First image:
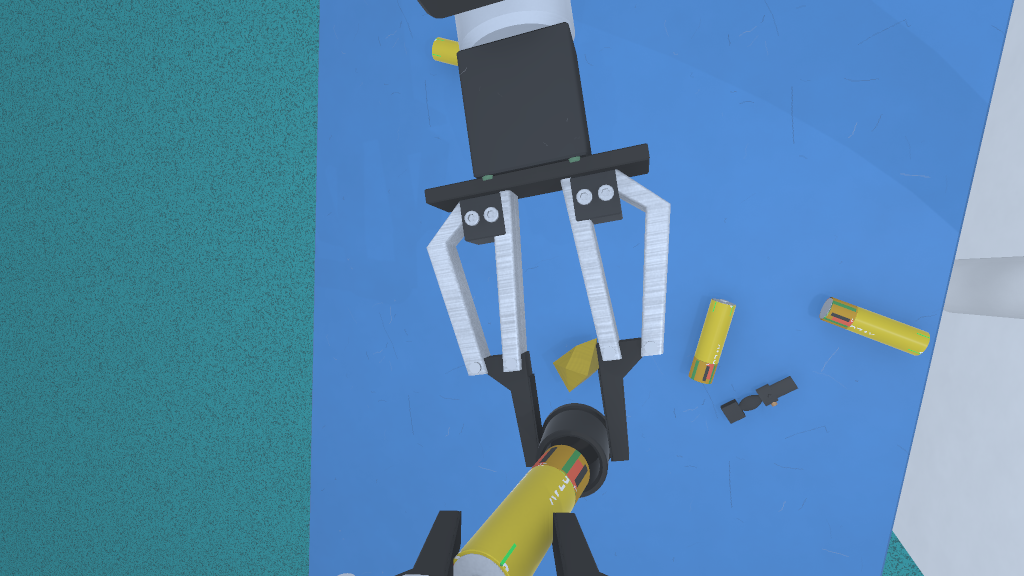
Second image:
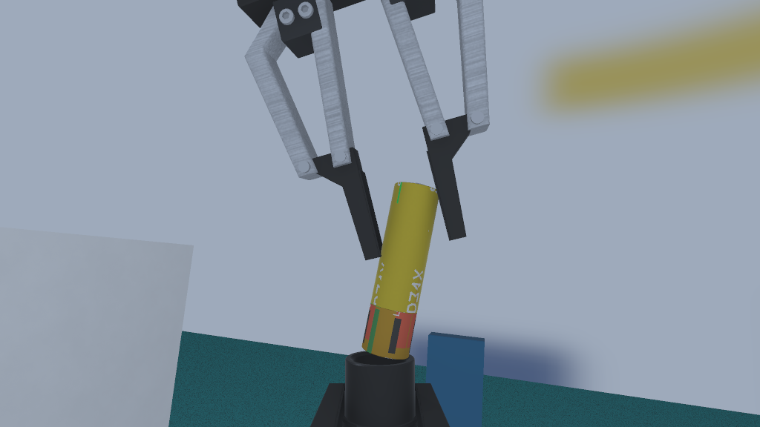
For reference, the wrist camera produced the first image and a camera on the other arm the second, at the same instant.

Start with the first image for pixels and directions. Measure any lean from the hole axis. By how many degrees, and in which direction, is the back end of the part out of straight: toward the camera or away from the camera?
2.6°, away from the camera
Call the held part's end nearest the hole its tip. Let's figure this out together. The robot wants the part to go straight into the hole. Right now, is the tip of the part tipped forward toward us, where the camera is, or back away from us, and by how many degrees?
Forward toward us, 2.6 degrees.
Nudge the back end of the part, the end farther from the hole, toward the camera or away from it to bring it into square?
Toward the camera
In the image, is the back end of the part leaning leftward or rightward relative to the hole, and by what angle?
Leftward, 11.4°
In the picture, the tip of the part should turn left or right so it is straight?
left
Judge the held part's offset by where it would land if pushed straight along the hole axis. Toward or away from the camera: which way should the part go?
Toward the camera
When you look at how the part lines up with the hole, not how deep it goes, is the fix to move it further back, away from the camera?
No
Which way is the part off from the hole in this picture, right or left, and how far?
Left, 1.6 mm
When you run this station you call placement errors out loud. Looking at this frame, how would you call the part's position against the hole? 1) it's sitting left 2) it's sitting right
1
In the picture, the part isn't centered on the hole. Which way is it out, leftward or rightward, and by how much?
Leftward, 1.6 mm
